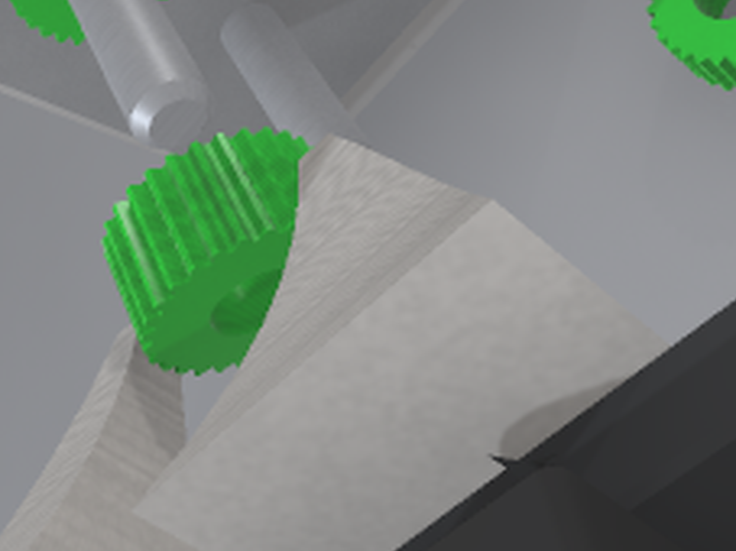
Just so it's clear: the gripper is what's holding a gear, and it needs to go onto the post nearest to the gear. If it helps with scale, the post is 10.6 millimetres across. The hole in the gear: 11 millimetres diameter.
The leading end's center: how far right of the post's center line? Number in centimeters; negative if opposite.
-0.09
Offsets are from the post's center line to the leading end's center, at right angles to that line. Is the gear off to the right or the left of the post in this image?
The left
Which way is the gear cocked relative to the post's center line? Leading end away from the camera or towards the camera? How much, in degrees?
6° towards
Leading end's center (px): (214, 209)
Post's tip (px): (178, 123)
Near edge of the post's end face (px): (168, 104)
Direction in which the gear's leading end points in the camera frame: [-0.41, -0.71, 0.58]
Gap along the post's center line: 1.48 cm
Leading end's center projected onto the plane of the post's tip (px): (169, 123)
